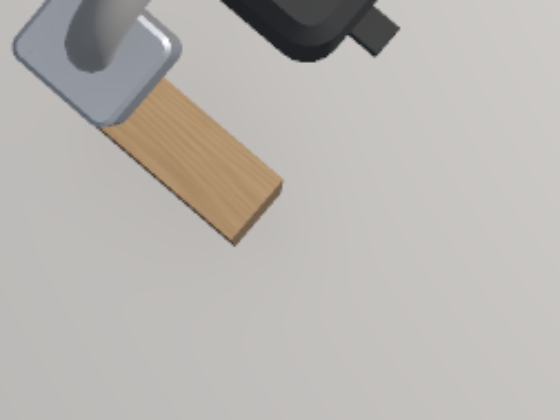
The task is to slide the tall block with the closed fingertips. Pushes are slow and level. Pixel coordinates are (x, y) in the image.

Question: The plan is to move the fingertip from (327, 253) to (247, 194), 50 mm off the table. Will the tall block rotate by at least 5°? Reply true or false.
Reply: false
